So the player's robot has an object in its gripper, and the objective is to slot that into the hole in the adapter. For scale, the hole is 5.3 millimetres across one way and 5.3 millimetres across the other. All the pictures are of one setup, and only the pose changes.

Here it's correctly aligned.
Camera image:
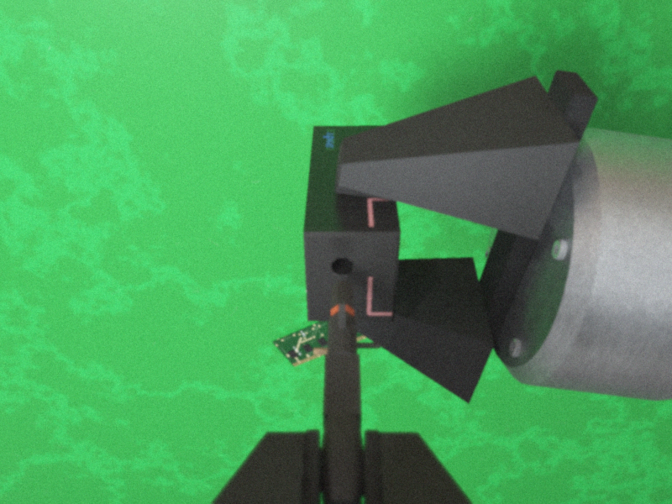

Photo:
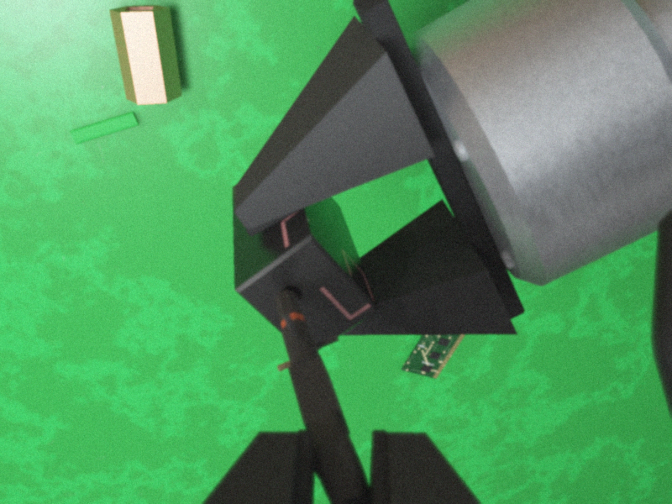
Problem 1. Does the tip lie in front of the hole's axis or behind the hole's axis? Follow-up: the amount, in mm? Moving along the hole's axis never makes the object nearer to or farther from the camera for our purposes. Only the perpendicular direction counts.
2.5 mm in front
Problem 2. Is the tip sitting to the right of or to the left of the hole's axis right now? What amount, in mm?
1.4 mm left
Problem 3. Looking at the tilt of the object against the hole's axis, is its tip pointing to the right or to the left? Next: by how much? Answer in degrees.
6° left

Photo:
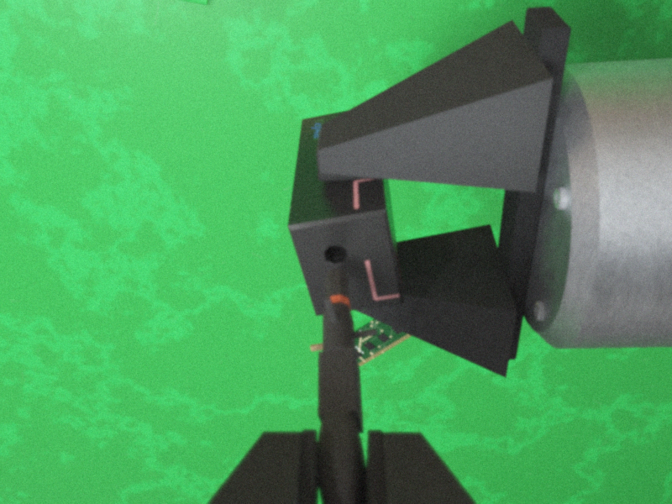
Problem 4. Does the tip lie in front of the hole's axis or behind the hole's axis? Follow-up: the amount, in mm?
1.5 mm behind
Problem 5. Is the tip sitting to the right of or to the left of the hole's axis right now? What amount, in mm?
0.4 mm right
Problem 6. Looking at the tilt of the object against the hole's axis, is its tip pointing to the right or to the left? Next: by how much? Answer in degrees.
2° left

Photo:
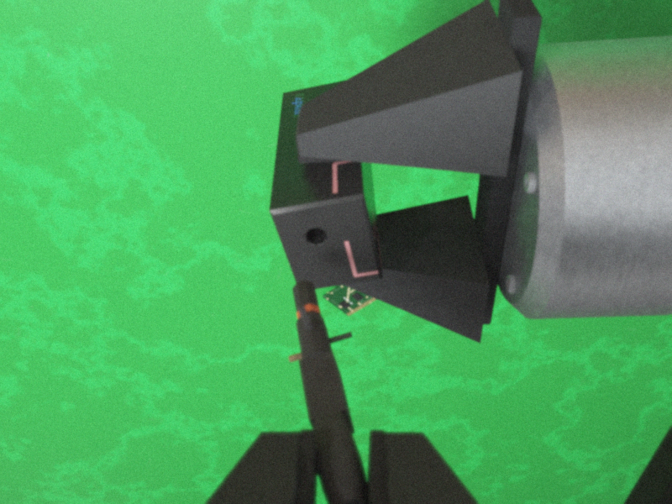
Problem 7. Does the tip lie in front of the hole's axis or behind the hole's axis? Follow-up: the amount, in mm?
3.0 mm behind
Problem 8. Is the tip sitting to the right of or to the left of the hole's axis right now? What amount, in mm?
2.7 mm left
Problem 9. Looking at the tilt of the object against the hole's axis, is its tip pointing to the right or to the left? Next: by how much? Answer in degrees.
9° left

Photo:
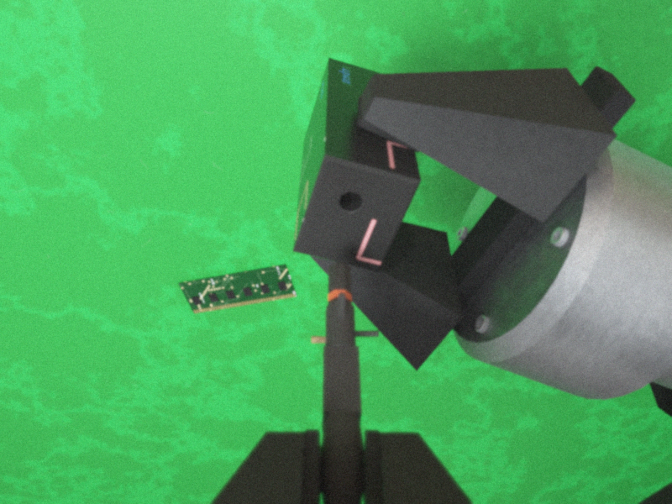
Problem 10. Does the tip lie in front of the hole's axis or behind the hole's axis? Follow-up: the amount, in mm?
9.9 mm behind
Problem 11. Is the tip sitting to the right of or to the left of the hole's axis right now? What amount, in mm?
2.9 mm left
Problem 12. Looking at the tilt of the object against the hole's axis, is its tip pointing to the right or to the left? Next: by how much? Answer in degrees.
1° left

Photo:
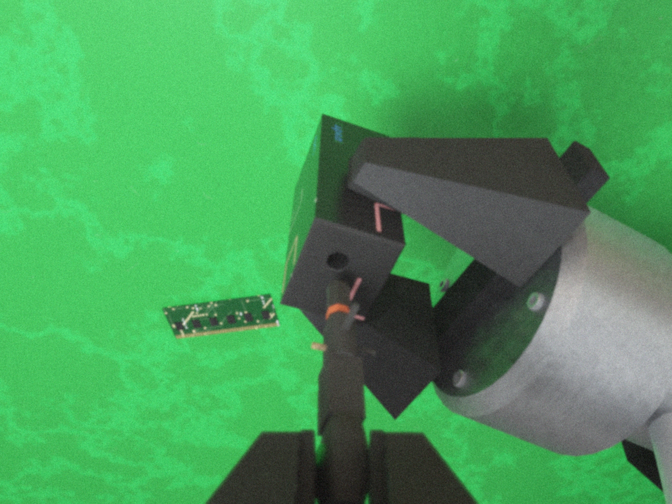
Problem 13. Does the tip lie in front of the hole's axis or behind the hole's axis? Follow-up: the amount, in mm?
1.2 mm behind
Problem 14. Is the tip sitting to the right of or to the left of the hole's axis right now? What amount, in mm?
0.2 mm right
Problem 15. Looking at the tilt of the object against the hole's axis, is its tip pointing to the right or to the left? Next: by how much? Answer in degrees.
1° left

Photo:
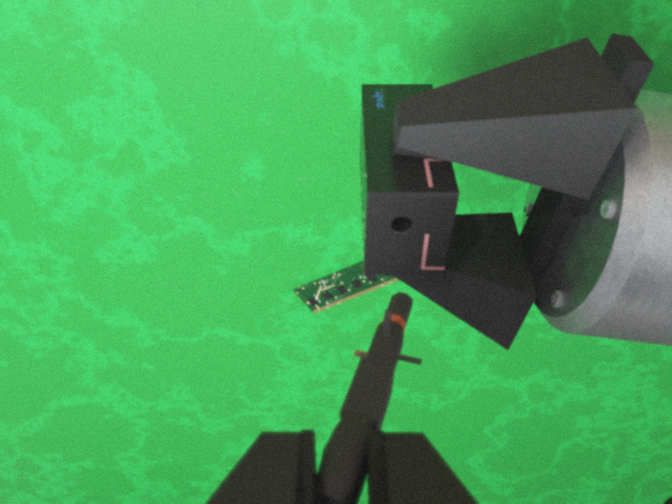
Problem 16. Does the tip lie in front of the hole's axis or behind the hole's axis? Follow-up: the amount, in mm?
2.5 mm behind
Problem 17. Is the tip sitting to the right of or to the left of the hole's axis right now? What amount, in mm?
1.9 mm left
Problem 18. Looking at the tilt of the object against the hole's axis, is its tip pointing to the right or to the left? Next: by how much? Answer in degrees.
15° right

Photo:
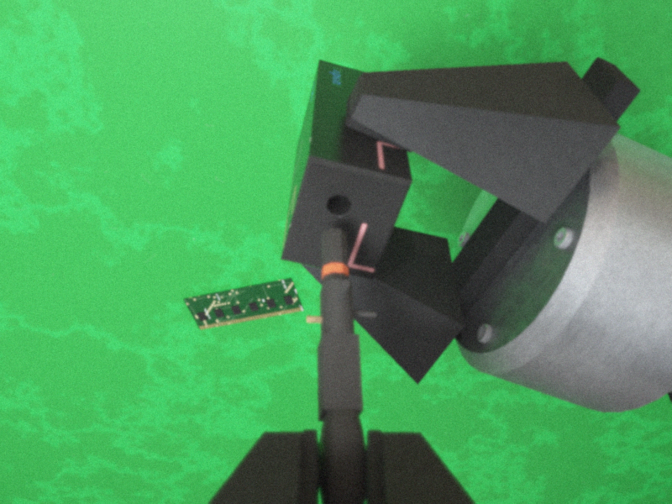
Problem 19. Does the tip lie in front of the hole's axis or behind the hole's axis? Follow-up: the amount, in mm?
2.1 mm behind
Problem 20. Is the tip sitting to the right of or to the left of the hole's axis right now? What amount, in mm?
1.0 mm left
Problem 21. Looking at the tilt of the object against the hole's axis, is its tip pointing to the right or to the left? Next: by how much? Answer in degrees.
3° left
